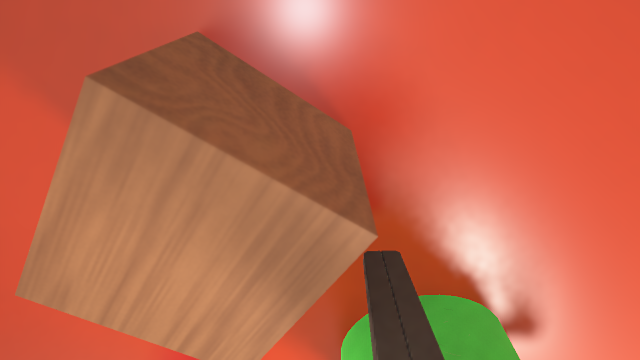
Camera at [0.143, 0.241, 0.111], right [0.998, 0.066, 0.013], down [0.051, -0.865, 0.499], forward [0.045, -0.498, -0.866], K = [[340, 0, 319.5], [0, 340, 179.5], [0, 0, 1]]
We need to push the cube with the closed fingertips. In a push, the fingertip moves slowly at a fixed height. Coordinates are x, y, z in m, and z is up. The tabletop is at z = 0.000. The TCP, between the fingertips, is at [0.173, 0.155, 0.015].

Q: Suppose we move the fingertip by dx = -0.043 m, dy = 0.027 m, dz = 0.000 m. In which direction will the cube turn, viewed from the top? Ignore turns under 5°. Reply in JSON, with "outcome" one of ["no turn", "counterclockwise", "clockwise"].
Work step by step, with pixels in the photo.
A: The push goes from [380, 254] to [263, 188].
In the photo, it goes mostly left.
The center of mass is at [220, 194]. Projected to the push's height, it's at [230, 172].
The push's line passes through the center of mass.
Pushing left, through the center of mass, slides it with almost no turn.
Answer: {"outcome": "no turn"}

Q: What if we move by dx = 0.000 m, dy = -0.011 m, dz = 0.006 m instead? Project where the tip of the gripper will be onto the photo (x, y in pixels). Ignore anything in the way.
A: [379, 288]

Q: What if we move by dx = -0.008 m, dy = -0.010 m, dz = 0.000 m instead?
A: [355, 274]
